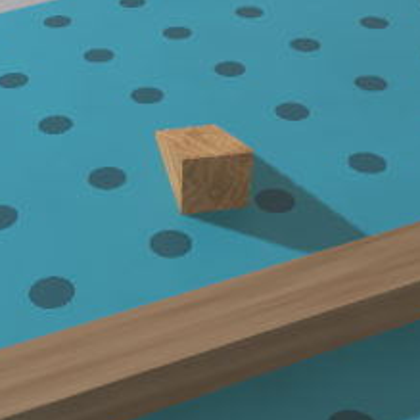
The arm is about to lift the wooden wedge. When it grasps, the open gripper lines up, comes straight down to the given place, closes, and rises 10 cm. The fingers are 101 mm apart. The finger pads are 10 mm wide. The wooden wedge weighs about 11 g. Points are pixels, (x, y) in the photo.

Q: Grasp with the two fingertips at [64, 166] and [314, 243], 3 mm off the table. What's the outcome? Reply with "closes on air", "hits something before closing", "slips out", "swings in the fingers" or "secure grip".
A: slips out
